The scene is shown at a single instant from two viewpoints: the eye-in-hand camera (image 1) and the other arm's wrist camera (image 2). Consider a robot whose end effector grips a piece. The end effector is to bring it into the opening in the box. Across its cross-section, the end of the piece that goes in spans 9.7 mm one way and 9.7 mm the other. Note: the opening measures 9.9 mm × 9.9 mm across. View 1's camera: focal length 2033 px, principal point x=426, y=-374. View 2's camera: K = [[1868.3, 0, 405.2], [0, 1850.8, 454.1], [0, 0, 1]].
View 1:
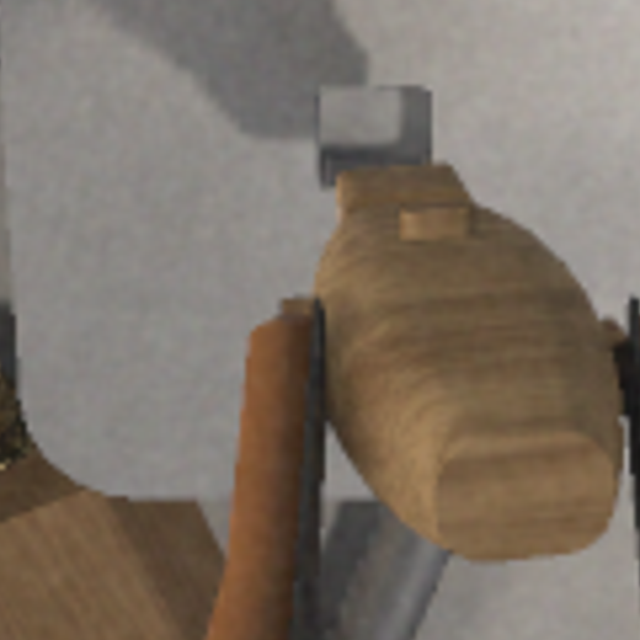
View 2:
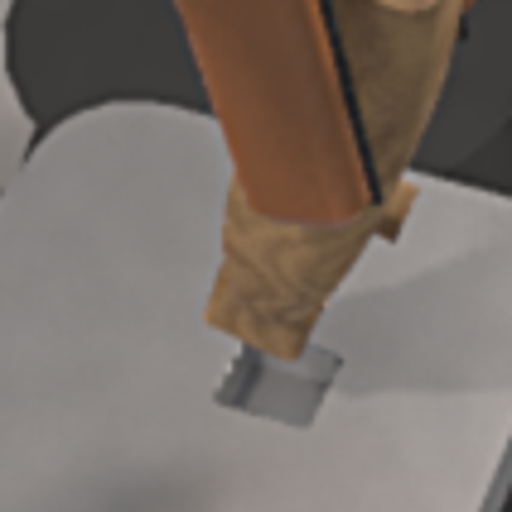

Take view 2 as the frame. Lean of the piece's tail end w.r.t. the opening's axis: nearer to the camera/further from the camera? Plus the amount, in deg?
14 deg nearer

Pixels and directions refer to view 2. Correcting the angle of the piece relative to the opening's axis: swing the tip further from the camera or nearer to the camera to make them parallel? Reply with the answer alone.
Nearer

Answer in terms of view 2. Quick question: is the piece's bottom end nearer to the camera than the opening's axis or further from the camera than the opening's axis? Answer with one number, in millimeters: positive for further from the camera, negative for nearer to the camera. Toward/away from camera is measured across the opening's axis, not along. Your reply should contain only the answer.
-1.8

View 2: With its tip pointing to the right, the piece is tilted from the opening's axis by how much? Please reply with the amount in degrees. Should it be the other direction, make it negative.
-12

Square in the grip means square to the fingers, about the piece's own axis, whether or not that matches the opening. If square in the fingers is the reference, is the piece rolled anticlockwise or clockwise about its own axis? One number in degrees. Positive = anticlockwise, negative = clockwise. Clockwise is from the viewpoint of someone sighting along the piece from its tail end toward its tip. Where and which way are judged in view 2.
2
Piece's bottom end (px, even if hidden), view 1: x=397, y=224
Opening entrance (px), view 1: x=375, y=139
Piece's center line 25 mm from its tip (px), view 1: x=446, y=328
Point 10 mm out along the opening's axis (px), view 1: x=374, y=204
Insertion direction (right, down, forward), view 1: [-0.02, -0.28, 0.96]
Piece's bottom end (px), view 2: x=267, y=304
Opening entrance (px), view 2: x=278, y=378
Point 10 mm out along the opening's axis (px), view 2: x=274, y=312
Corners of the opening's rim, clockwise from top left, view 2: x=251, y=329, x=343, y=356, x=306, y=429, x=211, y=401
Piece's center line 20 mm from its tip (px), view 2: x=310, y=195
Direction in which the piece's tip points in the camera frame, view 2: [-0.25, 0.39, 0.89]
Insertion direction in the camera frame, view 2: [-0.02, 0.60, 0.80]
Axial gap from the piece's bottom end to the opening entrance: 13.2 mm
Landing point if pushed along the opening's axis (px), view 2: x=272, y=392
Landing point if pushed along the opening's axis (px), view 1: x=396, y=138
